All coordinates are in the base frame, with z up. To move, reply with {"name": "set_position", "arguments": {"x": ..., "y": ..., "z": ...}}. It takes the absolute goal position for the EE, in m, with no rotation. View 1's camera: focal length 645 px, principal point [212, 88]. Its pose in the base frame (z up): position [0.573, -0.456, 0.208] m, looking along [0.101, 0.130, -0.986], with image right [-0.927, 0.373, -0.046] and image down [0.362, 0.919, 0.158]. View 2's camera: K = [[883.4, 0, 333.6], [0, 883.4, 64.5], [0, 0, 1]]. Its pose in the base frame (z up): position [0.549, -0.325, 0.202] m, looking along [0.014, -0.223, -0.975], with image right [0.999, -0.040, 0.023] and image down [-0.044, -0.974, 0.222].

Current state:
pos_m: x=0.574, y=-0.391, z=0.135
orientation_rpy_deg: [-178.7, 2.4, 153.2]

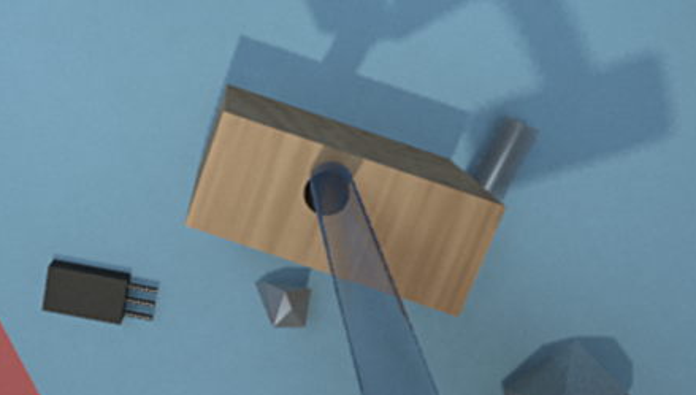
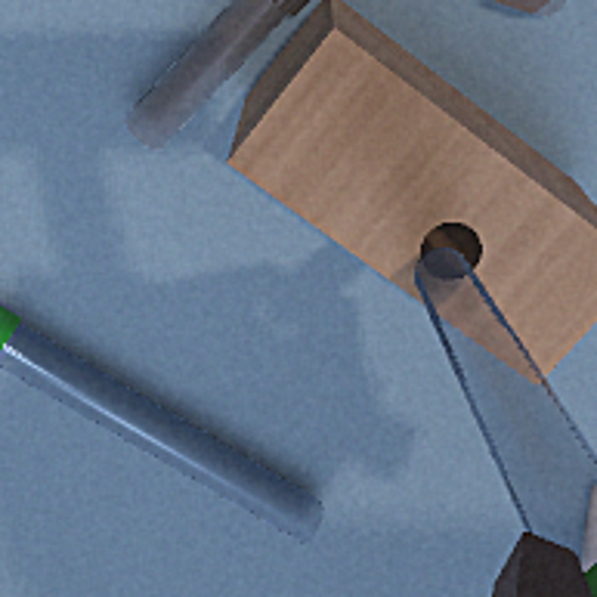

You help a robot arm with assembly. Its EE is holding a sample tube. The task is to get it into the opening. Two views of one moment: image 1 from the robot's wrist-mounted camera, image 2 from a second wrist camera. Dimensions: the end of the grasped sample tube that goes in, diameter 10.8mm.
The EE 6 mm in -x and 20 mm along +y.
{"name": "set_position", "arguments": {"x": 0.568, "y": -0.371, "z": 0.135}}

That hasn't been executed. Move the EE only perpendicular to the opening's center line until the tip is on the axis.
{"name": "set_position", "arguments": {"x": 0.576, "y": -0.387, "z": 0.135}}
